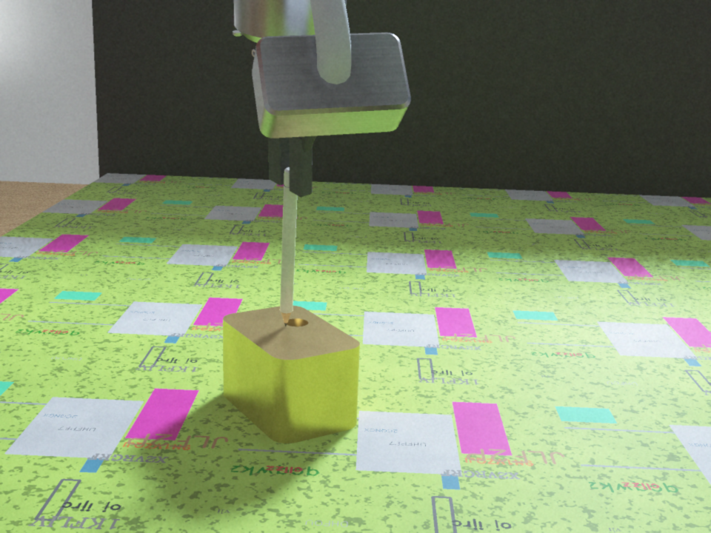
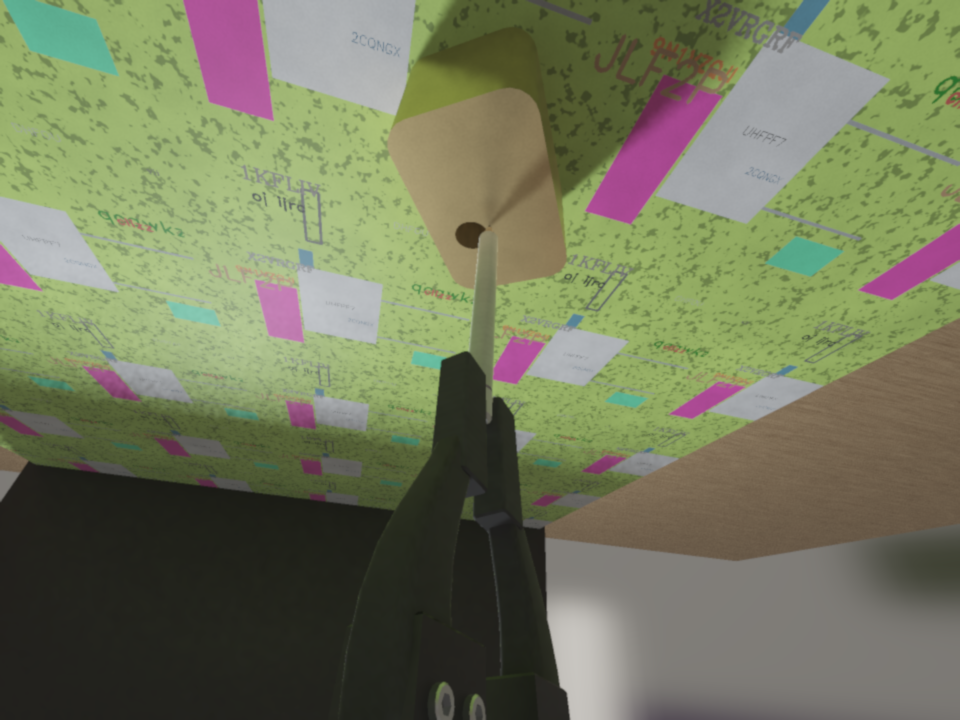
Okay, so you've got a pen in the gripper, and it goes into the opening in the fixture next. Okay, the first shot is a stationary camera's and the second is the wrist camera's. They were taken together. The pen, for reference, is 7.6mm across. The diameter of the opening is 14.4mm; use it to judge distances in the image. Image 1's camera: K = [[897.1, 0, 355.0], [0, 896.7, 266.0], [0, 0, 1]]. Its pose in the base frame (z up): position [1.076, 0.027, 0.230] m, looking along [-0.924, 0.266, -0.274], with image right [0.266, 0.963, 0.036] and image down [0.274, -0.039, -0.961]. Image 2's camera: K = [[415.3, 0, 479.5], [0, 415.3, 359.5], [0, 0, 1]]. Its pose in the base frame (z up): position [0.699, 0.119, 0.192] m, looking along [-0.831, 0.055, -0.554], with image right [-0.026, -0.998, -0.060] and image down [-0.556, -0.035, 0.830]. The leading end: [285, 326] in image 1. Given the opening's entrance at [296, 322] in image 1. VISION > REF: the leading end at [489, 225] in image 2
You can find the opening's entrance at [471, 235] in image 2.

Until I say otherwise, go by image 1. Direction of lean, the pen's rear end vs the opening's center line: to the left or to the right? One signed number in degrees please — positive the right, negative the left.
1
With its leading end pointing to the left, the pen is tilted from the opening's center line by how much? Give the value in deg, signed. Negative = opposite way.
1
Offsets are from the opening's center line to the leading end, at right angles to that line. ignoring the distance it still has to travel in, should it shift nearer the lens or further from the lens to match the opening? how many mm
further from the lens, 6.8 mm
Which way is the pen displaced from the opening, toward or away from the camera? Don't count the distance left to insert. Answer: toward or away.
toward
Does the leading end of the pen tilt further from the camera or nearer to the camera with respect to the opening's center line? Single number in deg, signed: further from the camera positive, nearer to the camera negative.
9
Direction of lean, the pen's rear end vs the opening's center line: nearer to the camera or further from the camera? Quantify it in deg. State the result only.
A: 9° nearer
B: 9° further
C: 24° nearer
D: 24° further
A
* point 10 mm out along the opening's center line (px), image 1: [296, 306]
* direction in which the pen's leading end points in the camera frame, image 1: [-0.06, 0.91, 0.42]
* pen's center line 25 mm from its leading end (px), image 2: [487, 260]
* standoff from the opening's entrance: 0.2 mm
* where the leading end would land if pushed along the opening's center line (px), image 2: [489, 225]
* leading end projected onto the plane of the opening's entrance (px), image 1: [285, 326]
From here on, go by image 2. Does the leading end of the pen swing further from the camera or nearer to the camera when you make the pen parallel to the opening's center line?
nearer
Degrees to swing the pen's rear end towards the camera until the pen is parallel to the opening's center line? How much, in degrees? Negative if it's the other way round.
-9
